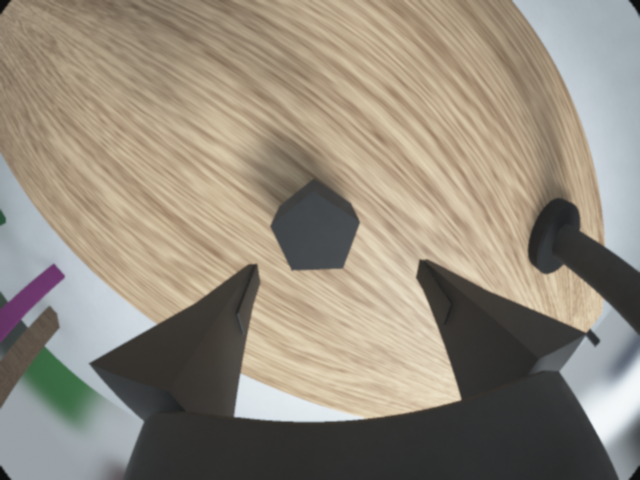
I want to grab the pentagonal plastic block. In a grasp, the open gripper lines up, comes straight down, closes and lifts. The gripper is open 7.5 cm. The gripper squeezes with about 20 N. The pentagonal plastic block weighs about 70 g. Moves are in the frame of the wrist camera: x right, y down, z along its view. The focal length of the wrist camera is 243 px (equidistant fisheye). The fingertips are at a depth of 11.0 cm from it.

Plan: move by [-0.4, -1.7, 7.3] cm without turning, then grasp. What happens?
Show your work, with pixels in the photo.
Open fingertips: [277, 237] and [375, 235]
Their height above the table: 0.7 cm
Way in: clear.
The fingers overlap it by 3.3 cm from their tips.
Width at the pads: 4.3 cm
Once gripped, the pads press on it about 20° from head-on.
Weight: about 70 g
Center of mass: [315, 225], 1.4 cm horizontally from the middle of where it's gripped
The pads can hold that.
Answer: It's held firmly, and lifts cleanly.

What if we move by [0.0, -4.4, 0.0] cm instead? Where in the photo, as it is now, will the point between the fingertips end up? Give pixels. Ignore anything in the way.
[340, 175]

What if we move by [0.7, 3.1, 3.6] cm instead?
[345, 313]
